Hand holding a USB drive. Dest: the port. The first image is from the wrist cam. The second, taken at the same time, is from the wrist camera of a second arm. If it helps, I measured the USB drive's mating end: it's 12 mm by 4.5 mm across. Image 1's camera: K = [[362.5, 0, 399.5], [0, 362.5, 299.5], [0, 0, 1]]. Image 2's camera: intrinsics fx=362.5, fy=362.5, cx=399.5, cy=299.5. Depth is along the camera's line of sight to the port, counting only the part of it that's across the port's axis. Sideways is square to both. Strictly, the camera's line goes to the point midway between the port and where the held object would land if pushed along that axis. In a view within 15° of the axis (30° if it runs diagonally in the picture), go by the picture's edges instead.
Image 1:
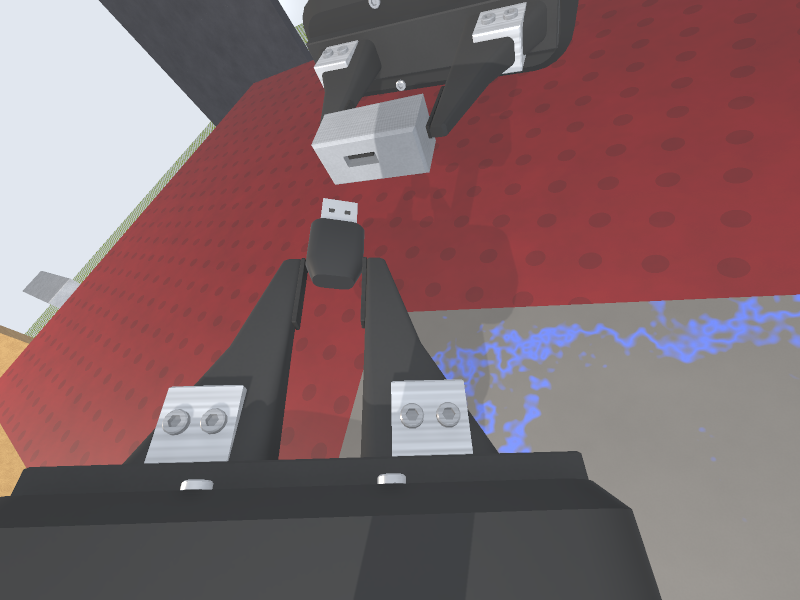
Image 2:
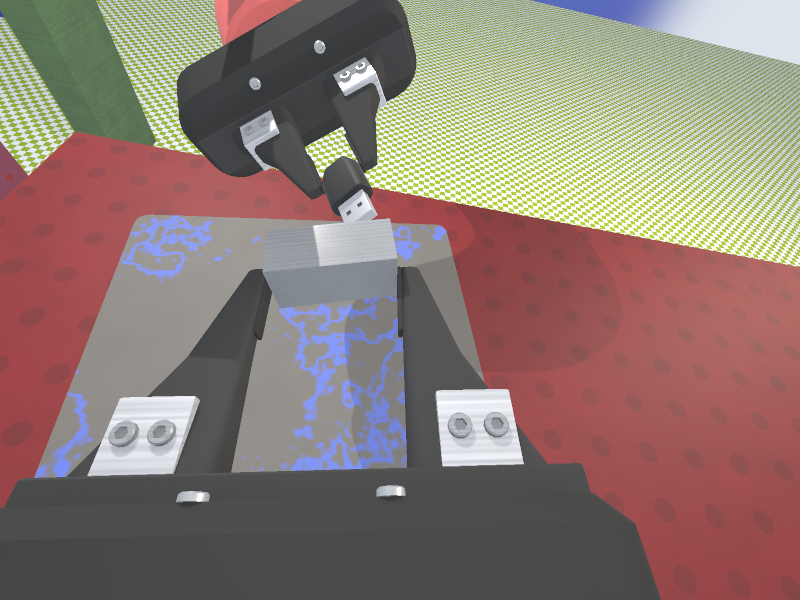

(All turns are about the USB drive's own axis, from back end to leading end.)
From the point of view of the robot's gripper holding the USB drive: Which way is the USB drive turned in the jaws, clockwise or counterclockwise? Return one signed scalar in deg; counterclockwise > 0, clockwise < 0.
-12.2

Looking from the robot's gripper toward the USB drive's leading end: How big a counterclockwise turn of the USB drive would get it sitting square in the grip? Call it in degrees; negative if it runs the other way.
12.2

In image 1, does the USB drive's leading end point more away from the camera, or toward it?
Away

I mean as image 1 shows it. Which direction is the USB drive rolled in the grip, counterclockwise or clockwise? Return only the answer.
Clockwise
